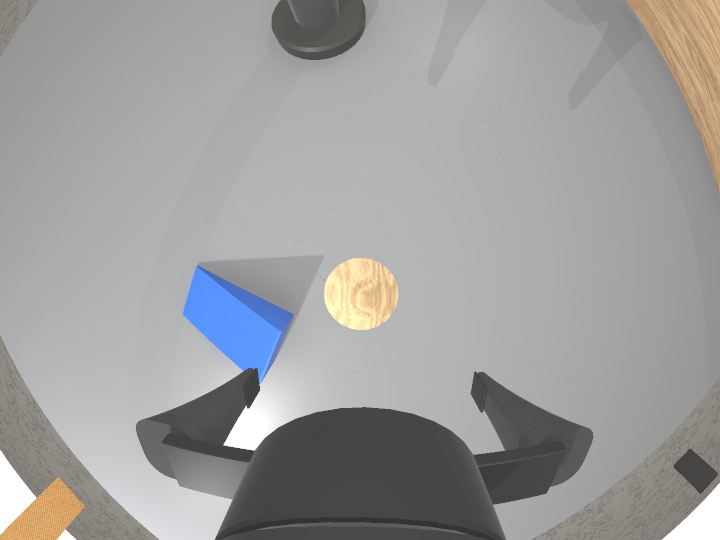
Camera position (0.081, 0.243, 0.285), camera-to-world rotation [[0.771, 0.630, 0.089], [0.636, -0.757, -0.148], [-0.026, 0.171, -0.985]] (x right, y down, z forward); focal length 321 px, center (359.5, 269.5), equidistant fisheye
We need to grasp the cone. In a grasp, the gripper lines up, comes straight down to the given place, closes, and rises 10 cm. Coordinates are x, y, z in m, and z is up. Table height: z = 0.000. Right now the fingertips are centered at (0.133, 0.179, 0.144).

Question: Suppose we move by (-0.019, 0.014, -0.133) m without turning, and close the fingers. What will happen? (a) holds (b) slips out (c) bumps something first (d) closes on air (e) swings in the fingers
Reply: b

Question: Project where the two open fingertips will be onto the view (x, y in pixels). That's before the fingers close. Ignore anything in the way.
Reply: (298, 282) and (422, 284)

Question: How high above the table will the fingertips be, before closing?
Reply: 0.011 m

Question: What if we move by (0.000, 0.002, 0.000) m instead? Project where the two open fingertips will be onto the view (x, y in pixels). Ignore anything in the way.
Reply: (259, 376) and (473, 380)

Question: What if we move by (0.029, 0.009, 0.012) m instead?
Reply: (308, 414) and (524, 407)

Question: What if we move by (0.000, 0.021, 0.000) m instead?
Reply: (280, 352) and (500, 353)

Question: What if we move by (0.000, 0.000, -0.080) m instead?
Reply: (292, 327) and (440, 330)

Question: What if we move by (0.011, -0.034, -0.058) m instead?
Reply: (271, 379) and (424, 384)

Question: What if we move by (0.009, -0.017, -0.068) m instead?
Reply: (285, 356) and (436, 359)

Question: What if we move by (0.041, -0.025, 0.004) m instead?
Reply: (294, 452) and (487, 450)

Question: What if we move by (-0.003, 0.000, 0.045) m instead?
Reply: (221, 427) and (499, 433)
